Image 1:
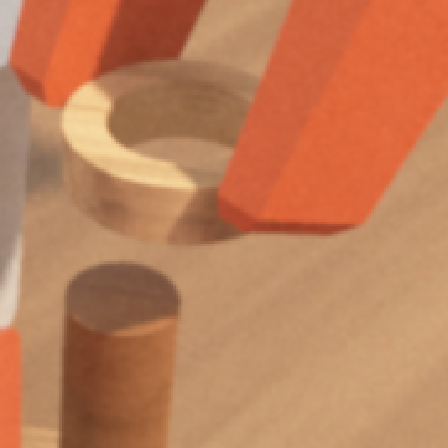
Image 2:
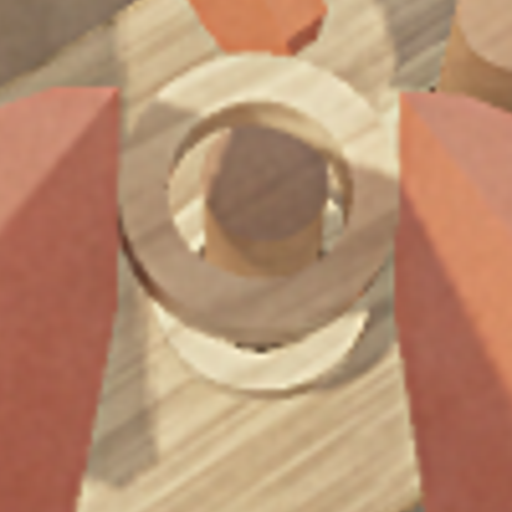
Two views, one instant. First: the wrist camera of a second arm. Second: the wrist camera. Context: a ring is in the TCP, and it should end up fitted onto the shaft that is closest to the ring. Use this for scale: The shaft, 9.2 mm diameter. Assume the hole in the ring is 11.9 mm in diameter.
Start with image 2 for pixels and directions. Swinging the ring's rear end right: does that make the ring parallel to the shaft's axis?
No

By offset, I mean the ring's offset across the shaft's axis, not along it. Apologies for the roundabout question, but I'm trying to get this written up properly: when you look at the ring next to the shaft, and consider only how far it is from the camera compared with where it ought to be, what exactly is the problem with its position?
It's too close to the camera

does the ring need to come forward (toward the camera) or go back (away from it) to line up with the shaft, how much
back, 5.1 mm

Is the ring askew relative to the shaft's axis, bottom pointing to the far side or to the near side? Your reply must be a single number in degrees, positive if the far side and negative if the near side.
0
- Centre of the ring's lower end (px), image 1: (181, 179)
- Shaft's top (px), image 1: (122, 298)
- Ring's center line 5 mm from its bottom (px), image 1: (183, 123)
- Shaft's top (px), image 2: (264, 178)
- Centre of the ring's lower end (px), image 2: (254, 210)
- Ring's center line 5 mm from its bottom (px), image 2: (260, 189)
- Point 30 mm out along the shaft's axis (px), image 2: (268, 31)
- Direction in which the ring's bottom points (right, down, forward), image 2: [-0.07, 0.34, 0.94]
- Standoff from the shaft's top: 9.6 mm
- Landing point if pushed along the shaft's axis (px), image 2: (254, 248)
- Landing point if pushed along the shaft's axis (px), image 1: (173, 275)

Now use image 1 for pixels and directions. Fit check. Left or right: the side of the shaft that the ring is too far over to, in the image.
Right

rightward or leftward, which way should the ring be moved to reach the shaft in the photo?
leftward

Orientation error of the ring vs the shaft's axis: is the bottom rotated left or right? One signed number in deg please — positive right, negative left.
3
